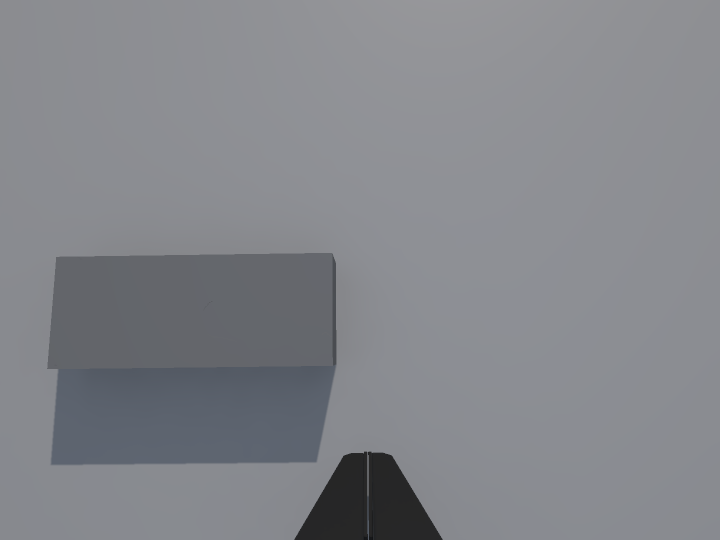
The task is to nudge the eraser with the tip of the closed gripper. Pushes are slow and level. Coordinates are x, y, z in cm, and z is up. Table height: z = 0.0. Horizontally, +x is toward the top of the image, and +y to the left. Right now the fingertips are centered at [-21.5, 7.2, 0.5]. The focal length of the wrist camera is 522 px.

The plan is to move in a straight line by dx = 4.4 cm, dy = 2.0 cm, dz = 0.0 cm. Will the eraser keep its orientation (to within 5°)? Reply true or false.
false

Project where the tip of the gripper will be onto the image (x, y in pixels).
[280, 253]
